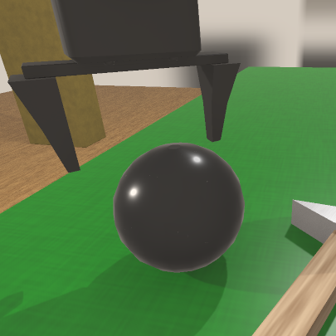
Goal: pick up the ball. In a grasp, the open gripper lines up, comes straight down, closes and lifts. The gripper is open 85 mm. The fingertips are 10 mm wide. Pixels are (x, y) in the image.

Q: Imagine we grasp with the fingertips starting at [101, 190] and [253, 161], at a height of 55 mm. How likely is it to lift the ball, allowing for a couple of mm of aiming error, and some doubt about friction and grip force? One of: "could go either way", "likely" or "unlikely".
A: could go either way
